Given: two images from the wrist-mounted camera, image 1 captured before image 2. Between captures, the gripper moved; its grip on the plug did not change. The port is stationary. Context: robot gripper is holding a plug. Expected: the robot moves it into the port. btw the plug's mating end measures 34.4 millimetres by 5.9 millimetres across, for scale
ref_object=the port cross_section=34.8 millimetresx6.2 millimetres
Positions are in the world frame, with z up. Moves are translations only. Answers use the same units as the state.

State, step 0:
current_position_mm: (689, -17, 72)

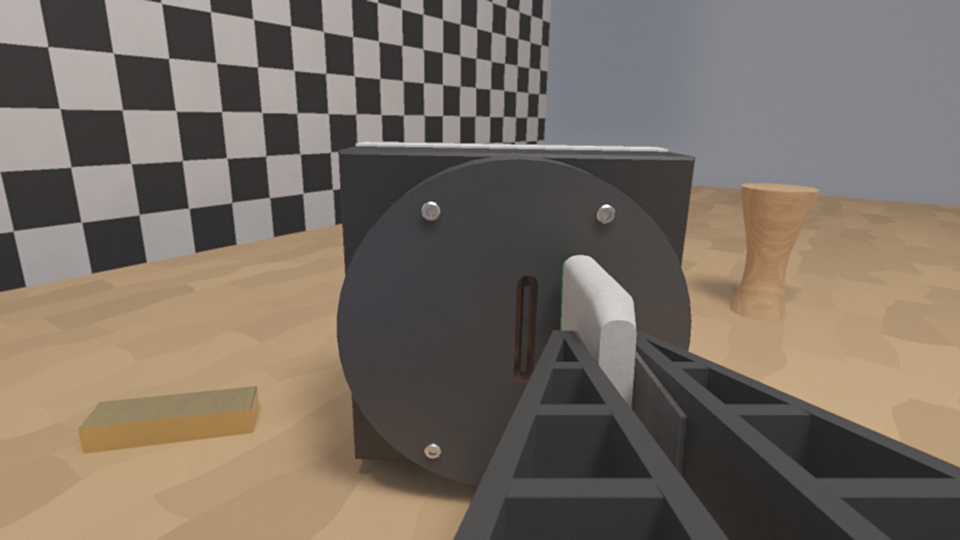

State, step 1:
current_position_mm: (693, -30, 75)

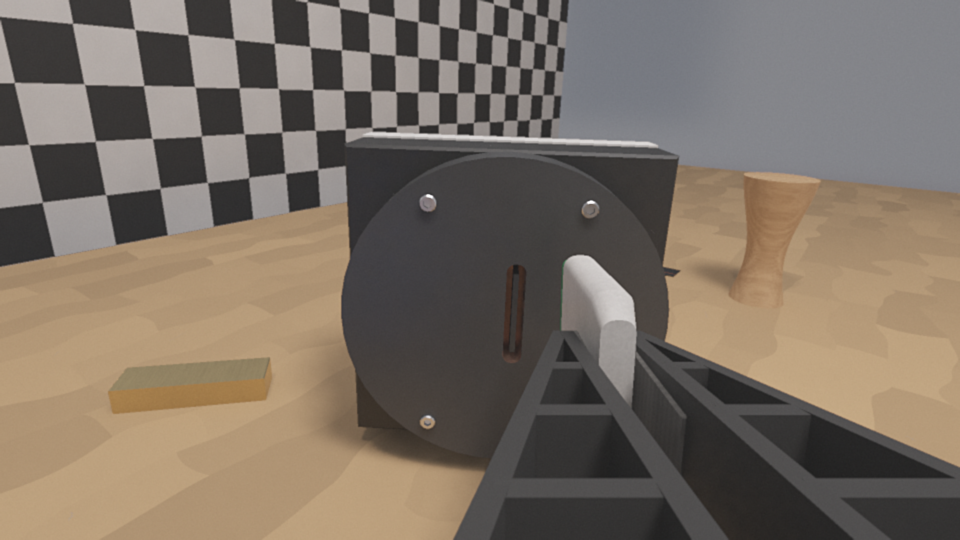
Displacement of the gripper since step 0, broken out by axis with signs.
(4, -13, 3)
